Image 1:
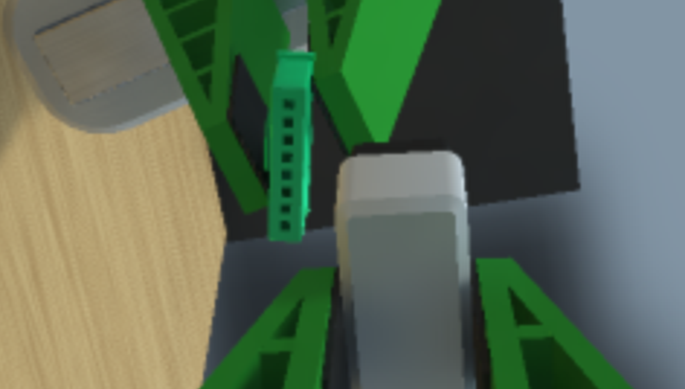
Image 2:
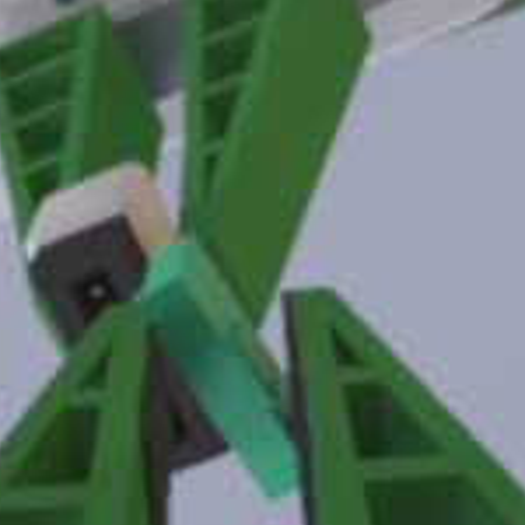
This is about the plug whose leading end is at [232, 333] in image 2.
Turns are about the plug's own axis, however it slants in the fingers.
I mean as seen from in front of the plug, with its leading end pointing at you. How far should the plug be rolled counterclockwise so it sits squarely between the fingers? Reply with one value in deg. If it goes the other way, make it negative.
27
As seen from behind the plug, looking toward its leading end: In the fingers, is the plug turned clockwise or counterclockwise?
Counterclockwise
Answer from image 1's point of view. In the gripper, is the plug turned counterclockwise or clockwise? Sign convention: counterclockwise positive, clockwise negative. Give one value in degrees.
-27
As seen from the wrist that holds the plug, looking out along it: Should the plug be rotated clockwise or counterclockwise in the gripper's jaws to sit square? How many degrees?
27° clockwise
